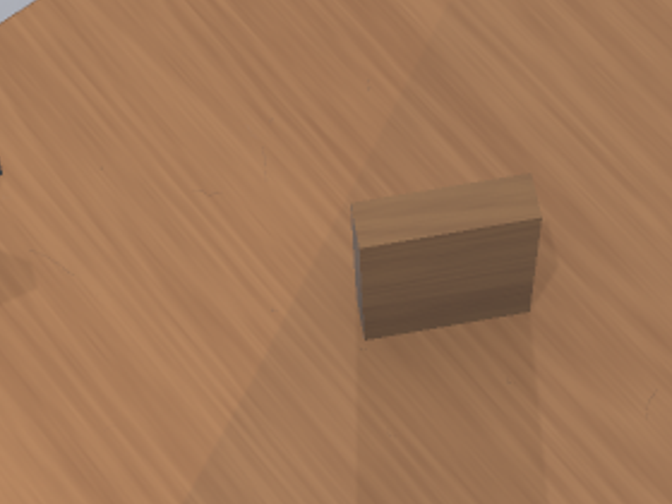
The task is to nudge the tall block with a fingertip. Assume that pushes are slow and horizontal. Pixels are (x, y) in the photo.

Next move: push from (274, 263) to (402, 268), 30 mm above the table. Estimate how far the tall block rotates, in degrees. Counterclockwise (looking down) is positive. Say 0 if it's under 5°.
0

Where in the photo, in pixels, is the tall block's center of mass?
(444, 260)

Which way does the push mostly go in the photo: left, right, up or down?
right
